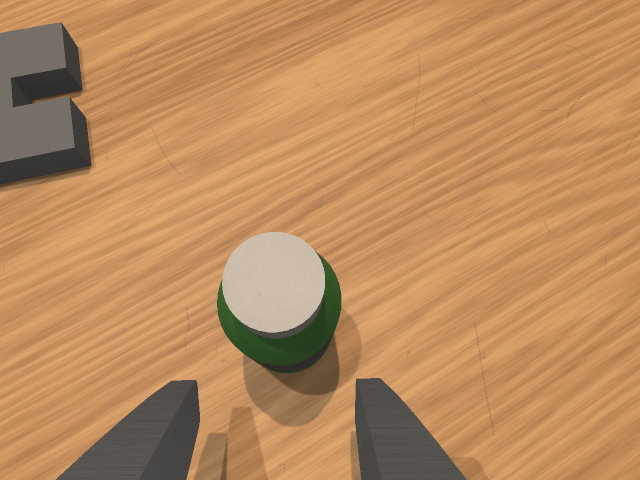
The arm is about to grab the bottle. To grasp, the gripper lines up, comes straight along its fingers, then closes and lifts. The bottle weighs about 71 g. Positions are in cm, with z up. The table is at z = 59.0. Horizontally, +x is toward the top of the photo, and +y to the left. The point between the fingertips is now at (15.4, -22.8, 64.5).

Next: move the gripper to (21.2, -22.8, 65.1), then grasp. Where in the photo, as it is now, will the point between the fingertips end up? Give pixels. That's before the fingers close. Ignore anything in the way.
(278, 225)

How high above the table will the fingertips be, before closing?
6.1 cm

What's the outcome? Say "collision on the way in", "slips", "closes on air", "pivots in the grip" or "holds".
holds

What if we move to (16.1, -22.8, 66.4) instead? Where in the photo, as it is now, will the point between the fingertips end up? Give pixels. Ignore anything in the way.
(274, 375)

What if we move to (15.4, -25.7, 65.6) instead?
(370, 399)

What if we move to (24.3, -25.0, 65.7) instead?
(343, 136)

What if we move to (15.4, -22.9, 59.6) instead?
(285, 398)
